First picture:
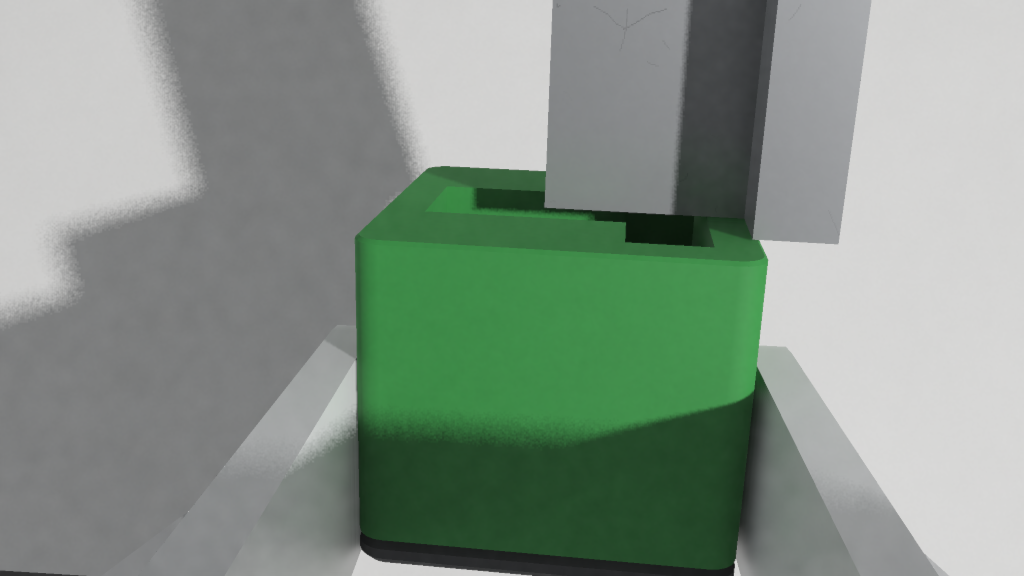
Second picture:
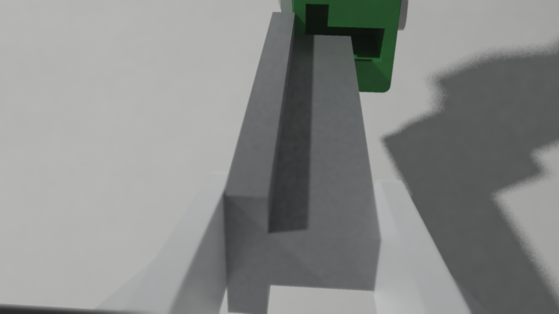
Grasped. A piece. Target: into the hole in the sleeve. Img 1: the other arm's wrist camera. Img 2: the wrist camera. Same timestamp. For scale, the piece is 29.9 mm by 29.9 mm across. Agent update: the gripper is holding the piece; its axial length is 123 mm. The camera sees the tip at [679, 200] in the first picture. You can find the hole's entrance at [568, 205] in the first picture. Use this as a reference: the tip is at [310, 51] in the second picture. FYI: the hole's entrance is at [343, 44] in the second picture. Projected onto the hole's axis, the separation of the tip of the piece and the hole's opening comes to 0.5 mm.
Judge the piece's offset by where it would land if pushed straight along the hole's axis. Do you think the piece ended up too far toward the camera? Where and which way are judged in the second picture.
No

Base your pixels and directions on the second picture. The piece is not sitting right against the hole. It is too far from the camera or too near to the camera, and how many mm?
Too far from the camera, by 2.2 mm.

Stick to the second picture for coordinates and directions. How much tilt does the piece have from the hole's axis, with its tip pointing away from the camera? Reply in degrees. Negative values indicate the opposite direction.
1

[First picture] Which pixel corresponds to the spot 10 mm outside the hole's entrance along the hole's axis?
[573, 116]

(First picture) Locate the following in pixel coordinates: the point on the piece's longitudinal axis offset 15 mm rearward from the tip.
[690, 67]

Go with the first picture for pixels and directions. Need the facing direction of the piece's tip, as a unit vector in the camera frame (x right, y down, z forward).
[-0.03, 0.95, 0.32]

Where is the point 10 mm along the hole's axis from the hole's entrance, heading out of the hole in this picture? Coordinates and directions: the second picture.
[344, 53]

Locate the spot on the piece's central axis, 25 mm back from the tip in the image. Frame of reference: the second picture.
[309, 75]

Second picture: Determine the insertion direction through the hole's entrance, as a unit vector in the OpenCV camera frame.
[0.06, -0.52, 0.85]

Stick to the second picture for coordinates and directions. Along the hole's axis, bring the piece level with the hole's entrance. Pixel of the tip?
[310, 50]

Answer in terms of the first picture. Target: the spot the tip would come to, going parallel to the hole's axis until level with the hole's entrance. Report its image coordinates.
[679, 205]
